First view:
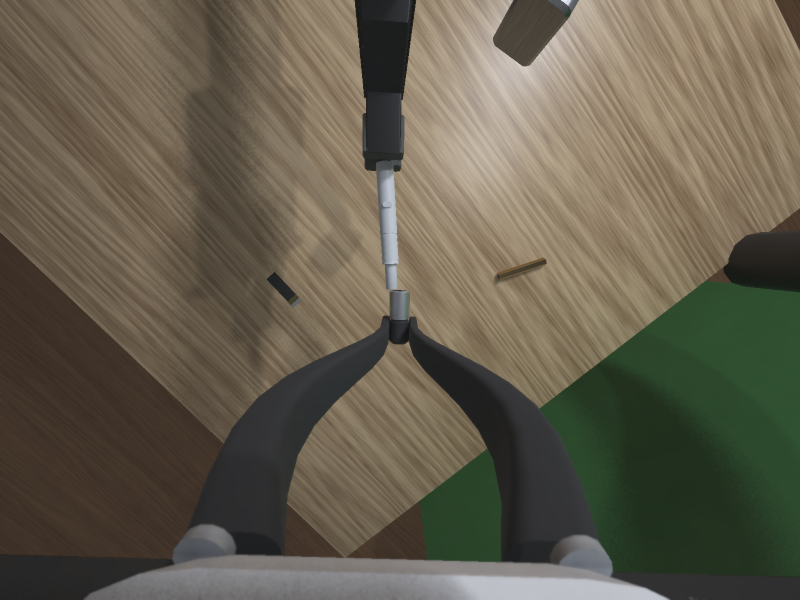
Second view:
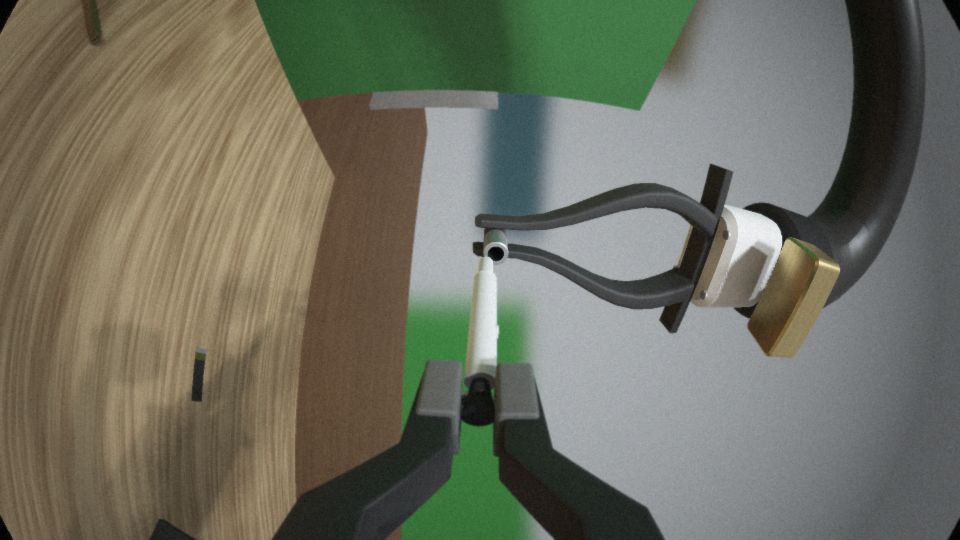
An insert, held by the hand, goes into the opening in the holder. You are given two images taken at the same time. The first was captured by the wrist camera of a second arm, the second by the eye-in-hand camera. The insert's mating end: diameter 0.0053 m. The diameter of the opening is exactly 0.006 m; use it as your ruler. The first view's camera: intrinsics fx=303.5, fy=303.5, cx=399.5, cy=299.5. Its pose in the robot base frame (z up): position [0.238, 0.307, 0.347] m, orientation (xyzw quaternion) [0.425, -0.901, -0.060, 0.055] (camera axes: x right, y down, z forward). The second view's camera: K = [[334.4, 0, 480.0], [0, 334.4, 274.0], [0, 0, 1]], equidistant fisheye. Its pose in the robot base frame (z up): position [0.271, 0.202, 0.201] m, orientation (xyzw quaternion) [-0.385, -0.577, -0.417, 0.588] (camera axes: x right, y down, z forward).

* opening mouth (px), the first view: (400, 290)
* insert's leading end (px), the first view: (391, 289)
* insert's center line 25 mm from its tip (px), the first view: (388, 234)
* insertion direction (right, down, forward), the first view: [-0.02, 0.99, 0.11]
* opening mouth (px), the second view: (495, 253)
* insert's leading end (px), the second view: (485, 262)
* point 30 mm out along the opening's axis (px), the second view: (497, 297)
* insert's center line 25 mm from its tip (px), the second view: (484, 304)
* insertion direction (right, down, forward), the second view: [0.02, -0.48, 0.88]
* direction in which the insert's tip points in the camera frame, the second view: [0.04, -0.54, 0.84]
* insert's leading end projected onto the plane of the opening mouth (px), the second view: (485, 262)
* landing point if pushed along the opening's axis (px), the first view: (391, 290)
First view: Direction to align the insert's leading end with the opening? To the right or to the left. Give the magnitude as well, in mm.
3.7 mm right
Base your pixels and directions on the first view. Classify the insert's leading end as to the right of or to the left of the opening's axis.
left
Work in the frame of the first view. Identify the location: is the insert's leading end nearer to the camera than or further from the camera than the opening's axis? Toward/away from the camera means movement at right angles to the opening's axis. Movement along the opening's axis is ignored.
further
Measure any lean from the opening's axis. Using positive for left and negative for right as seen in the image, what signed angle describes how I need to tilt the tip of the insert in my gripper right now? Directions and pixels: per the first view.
4°
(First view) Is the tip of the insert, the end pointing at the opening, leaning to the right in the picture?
Yes
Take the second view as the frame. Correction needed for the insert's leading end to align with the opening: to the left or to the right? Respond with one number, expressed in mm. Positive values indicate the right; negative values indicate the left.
3.7
